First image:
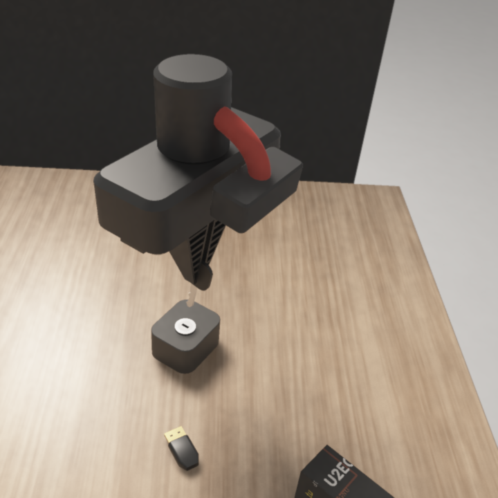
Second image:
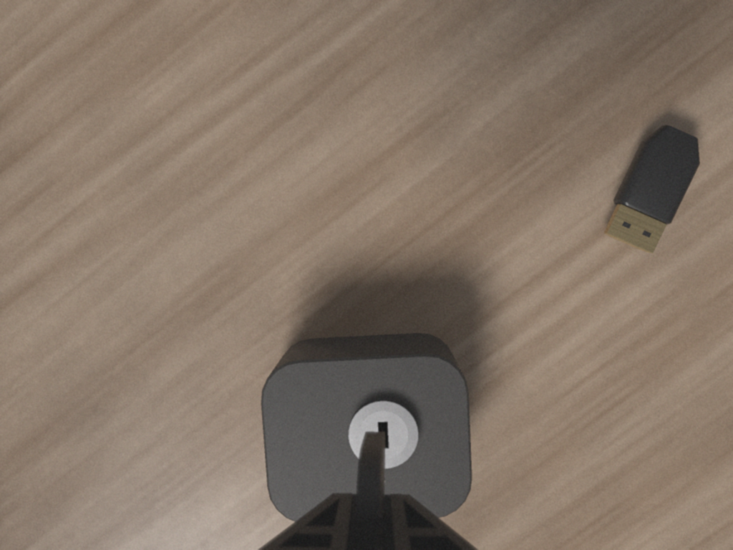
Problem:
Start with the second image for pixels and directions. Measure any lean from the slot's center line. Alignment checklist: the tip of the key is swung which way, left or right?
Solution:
right
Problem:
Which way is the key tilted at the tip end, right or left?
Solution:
Right
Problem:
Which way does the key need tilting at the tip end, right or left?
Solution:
Left
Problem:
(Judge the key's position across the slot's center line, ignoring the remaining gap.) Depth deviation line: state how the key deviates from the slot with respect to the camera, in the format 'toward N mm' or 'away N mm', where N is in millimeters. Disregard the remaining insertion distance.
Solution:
toward 2.8 mm
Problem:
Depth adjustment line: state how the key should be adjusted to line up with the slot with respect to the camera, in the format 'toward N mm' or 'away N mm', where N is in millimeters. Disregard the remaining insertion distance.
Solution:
away 2.8 mm
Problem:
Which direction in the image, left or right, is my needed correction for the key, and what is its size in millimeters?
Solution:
Right, 0.6 mm
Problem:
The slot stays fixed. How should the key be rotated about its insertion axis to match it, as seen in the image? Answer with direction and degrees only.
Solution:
counterclockwise 4 degrees
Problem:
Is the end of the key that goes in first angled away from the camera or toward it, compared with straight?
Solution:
away
